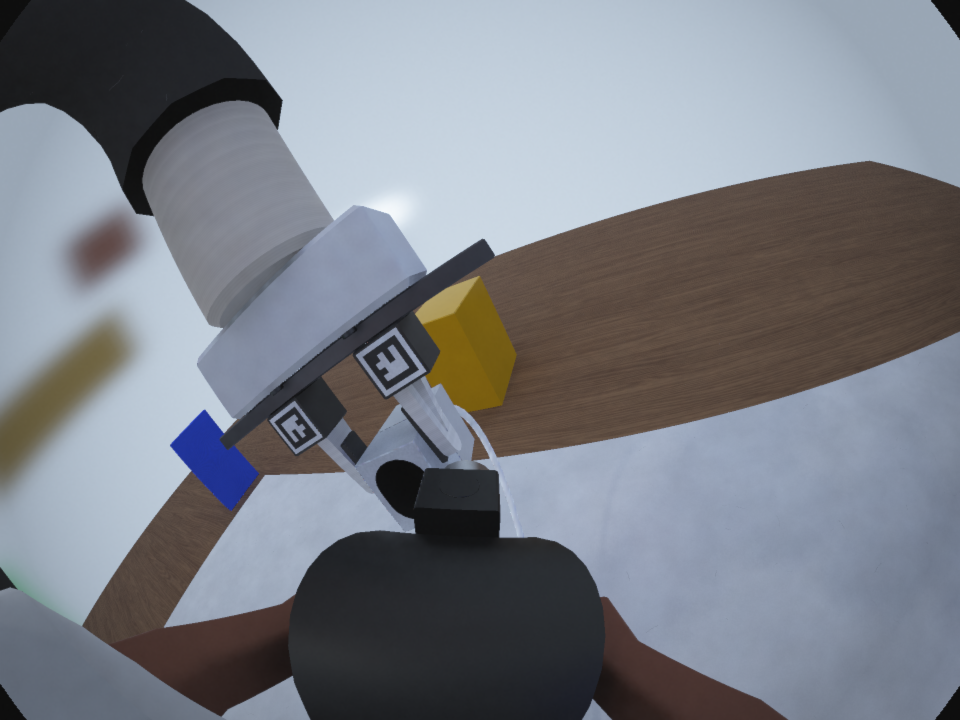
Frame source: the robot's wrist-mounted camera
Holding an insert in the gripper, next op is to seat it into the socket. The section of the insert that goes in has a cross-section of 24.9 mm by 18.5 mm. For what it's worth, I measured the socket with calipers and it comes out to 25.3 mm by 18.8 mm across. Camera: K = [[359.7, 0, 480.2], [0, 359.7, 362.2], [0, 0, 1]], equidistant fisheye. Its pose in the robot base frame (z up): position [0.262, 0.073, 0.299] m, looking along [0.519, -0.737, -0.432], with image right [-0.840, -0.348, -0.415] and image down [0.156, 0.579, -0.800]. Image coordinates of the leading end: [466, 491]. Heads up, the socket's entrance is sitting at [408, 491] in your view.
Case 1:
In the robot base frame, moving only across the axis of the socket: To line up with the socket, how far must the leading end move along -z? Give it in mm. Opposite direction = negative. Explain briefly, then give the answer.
Move right ≈ -18.2 mm, along [-0.76, -0.20, -0.63]
Move to the far side ≈ 6.9 mm, along [0.51, 0.42, -0.75]
z: -18.2 × -0.63 + 6.9 × -0.75 = 6.3 mm
So: -6.3
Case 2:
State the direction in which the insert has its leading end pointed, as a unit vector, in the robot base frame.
[0.44, -0.87, -0.21]
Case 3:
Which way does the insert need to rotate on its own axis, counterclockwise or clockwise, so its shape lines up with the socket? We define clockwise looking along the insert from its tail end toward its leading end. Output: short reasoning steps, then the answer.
Across its leading end, its midline runs from [439, 490] to [494, 492]
Matched to the socket, that would run from [443, 500] to [491, 480]
So it's rolled about 29° clockwise
So: counterclockwise
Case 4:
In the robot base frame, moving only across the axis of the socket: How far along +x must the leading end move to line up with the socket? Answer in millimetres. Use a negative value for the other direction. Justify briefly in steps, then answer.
Move right ≈ -18.2 mm, along [-0.76, -0.20, -0.63]
Move to the far side ≈ 6.9 mm, along [0.51, 0.42, -0.75]
x: -18.2 × -0.76 + 6.9 × 0.51 = 17.4 mm
So: 17.4
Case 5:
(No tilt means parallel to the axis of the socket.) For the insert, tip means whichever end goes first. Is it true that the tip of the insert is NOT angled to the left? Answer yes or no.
no
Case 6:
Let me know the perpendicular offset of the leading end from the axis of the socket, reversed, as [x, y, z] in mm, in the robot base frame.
[17.3, 6.5, 6.2]
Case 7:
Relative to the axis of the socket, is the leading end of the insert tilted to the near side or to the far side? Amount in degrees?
far side, 1°
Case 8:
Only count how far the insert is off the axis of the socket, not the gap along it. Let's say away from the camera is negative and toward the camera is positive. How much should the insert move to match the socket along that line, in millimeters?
-6.9 mm
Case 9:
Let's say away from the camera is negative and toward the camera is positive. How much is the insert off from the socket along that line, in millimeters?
+6.9 mm
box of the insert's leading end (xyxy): [439, 460, 494, 518]
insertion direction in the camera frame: [0.05, -0.27, 0.96]
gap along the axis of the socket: 0.5 mm
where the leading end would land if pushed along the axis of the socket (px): [466, 490]
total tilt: 2°
